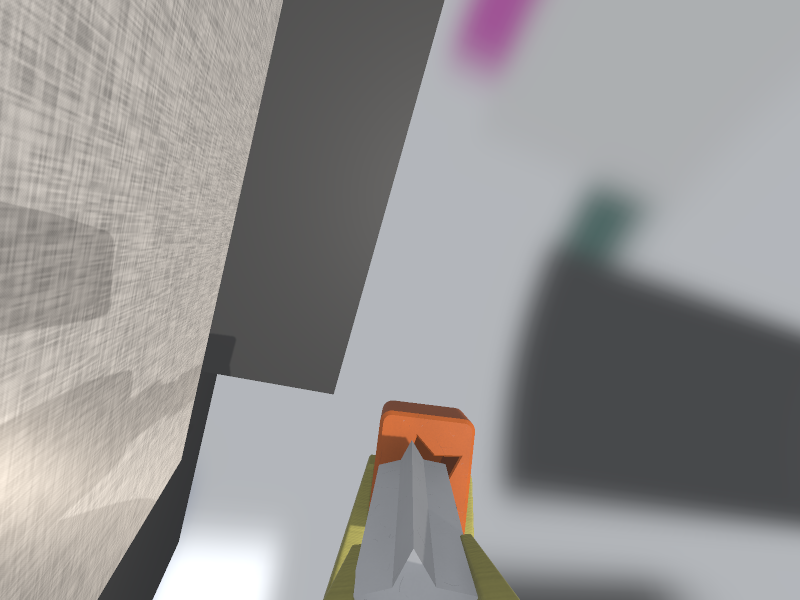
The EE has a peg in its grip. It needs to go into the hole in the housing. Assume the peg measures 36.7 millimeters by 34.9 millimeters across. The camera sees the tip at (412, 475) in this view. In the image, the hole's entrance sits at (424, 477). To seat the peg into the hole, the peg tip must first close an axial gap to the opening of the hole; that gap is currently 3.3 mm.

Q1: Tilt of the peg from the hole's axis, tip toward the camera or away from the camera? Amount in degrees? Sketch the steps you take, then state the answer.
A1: If it were straight, the peg would be seen about 20° from end-on
It's seen about 22° from end-on
Its rear end leans 22 - 20 = 2° away from the camera, so its tip points toward the camera
Final answer: Toward, 2°
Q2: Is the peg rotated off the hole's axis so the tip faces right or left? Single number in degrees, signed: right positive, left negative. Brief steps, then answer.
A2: Tip at (412, 475)
50 mm back along its center line: (413, 525)
If it were straight, that would be at (417, 521)
The difference has a component of 4.9 px left
At about 2.42 px/mm, that's 4.9 / 2.42 = 2.0 mm
Its rear end leans asin(2.0 / 50) = 2° that way, so its tip points right
Final answer: 2
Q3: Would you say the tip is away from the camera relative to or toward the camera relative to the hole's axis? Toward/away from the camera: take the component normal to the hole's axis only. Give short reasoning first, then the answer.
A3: Tip at (412, 475), hole at (424, 477)
Gap along the axis ≈ 3.3 mm
Pushed straight in, it lands at (412, 473)
Its miss has a component of 6.6 px toward the camera
Scale that way ≈ 1.85 px/mm
Offset = 6.6 / 1.85 = 3.6 mm
Final answer: Toward
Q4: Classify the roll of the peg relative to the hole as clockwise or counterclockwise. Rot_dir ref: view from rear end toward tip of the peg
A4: Clockwise
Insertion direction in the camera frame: [-0.03, 0.09, 1.00]
